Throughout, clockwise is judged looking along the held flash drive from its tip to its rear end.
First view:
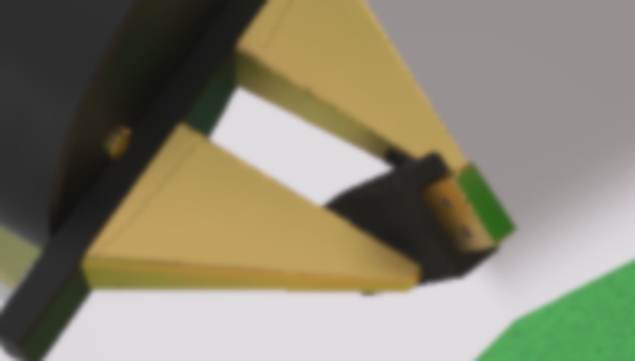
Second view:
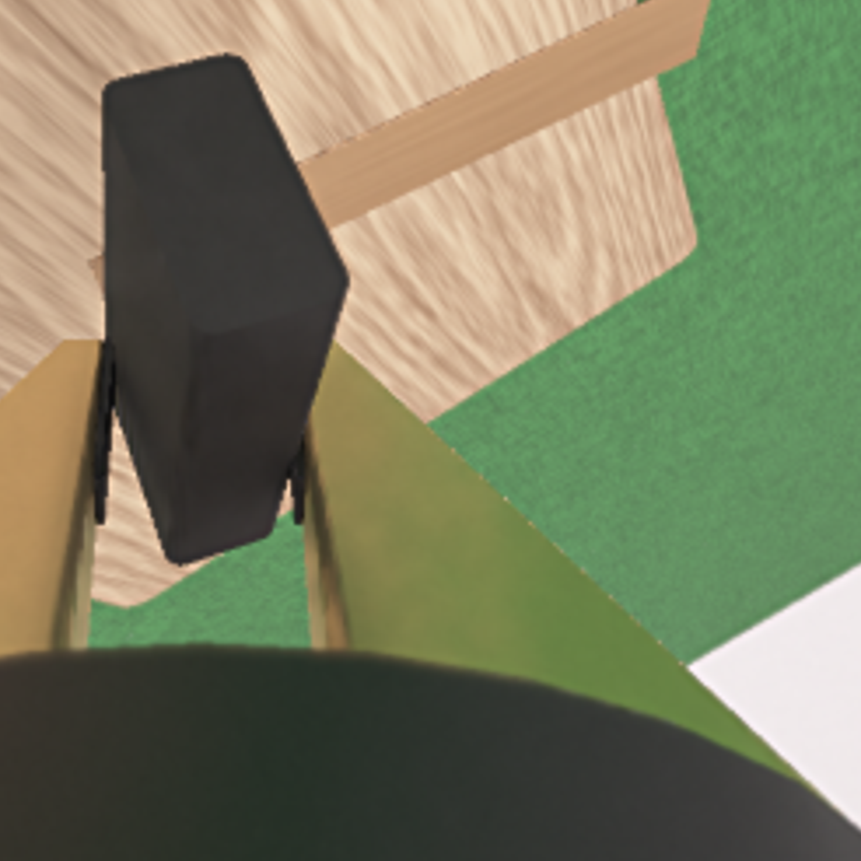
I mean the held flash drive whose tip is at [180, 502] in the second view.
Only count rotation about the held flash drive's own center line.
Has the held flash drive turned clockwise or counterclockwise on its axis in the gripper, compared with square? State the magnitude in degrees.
clockwise, 20°
